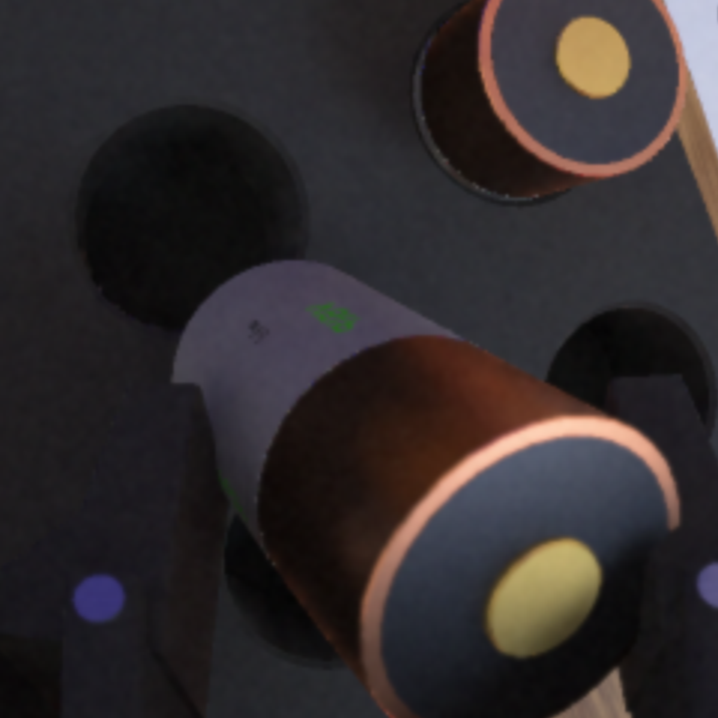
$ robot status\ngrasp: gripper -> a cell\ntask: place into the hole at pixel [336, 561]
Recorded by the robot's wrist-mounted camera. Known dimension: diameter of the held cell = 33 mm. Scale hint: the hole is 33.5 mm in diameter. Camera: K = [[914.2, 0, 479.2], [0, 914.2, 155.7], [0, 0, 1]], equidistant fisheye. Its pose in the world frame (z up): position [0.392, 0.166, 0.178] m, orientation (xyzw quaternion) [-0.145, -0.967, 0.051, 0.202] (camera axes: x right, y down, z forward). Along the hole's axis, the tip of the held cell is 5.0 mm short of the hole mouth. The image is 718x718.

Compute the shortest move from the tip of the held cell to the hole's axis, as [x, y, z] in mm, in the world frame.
[1.8, 29.9, 0.0]
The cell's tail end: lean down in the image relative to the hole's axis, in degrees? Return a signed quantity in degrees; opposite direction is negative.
15
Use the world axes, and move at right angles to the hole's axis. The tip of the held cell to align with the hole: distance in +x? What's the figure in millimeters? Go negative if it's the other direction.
1.8
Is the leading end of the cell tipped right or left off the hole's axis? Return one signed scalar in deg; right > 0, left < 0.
-10
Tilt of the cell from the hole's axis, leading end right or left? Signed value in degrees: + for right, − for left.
-10
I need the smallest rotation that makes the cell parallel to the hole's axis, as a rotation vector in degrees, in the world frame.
[17, 5, 0]
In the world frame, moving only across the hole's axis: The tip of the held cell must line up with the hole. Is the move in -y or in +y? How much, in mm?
29.9 mm +y
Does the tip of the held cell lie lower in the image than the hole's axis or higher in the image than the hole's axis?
higher
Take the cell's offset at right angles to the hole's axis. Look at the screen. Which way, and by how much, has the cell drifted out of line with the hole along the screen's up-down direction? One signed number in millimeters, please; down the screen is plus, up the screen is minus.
-28.9 mm
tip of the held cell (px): [286, 374]
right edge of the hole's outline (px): [442, 553]
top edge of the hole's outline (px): [335, 453]
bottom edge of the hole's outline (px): [339, 662]
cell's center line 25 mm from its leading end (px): [360, 442]
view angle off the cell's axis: 28°
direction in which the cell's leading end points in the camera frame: [-0.52, -0.11, 0.85]
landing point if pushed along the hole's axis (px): [280, 371]
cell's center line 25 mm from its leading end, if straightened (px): [325, 390]
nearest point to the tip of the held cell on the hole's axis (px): [344, 570]
